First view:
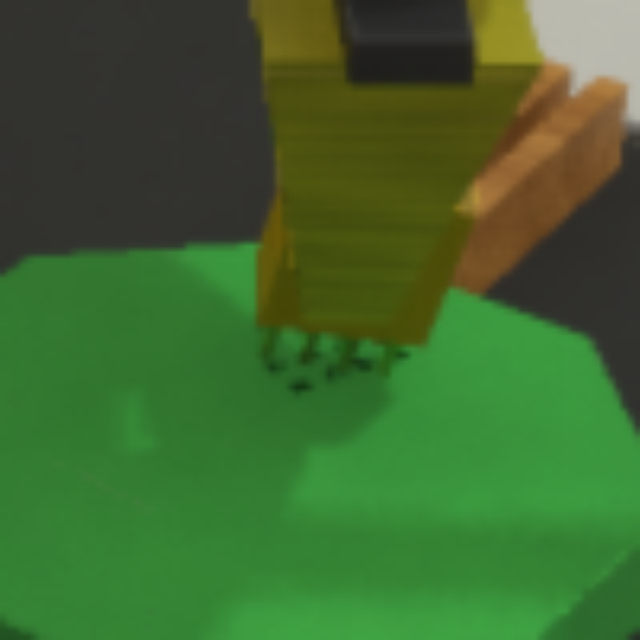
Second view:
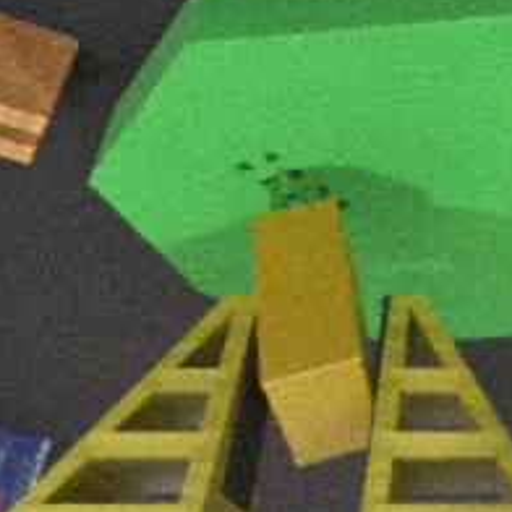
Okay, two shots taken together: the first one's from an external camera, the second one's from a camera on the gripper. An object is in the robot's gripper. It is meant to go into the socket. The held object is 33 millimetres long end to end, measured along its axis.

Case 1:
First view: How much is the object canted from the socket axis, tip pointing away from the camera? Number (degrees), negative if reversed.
+15
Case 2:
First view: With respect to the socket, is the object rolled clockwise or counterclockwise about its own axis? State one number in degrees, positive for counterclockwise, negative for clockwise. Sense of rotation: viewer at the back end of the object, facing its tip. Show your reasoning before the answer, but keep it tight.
Across its tip, its midline runs from [257, 339] to [387, 357]
Matched to the socket, that would run from [267, 365] to [377, 331]
So it's rolled about 30° clockwise
So: -30
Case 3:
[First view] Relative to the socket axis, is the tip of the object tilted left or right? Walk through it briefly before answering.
Tip at [322, 348]
10 mm back along its center line: [342, 294]
If it were straight, that would be at [327, 279]
The difference has a component of 15.8 px right
At about 8.08 px/mm, that's 15.8 / 8.08 = 2.0 mm
Its back end leans asin(2.0 / 10) = 12° that way, so its tip points left
So: left
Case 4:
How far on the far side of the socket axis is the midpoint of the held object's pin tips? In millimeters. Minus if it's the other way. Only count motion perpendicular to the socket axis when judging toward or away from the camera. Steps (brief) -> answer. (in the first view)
The first view: tip at [322, 348], socket at [337, 359]
The second view: tip at [303, 209], socket at [295, 187]
Let g be the gap along the axis, d the offset away from the first view's camera, and s the offset to the right in the first view
s ≈ -2.0 mm
In the first view it looks 1.3 mm out along the axis: 0.85 g + 0.52 d = 1.3
In the second view it looks 1.8 mm across the axis (right is positive): -0.99 d - 0.17 s = 1.8
Solving: g = 2.4 mm, d = -1.5 mm
So: -1.5
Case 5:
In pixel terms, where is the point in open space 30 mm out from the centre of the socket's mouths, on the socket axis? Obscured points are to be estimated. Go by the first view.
[353, 151]
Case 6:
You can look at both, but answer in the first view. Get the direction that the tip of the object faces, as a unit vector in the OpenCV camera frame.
[-0.21, 0.64, 0.74]
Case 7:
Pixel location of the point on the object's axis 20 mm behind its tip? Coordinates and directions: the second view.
[317, 325]
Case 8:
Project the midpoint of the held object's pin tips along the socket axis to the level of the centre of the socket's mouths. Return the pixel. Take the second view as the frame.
[306, 194]
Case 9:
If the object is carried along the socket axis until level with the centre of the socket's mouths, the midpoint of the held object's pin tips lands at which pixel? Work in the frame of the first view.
[321, 364]
